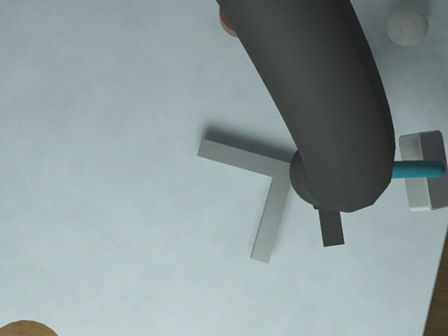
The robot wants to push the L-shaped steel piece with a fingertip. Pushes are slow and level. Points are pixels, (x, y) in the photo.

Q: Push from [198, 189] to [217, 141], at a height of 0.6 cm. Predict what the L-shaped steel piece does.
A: It slides, and turns clockwise by about 25° (seen from above).
